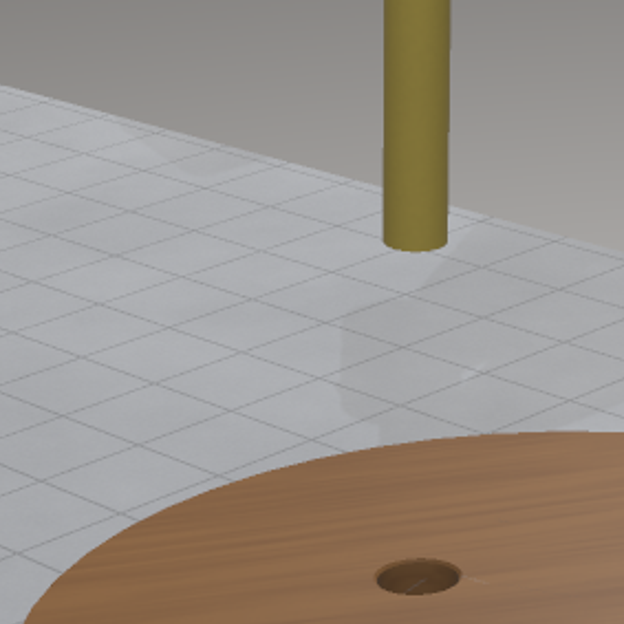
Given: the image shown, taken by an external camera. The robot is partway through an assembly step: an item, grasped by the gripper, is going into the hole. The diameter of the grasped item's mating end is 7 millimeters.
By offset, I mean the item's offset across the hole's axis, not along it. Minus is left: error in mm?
1.2 mm
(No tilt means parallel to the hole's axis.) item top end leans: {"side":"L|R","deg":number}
{"side":"R","deg":2.6}
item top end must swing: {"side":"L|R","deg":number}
{"side":"L","deg":2.6}
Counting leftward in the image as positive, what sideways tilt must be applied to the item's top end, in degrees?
2.6°
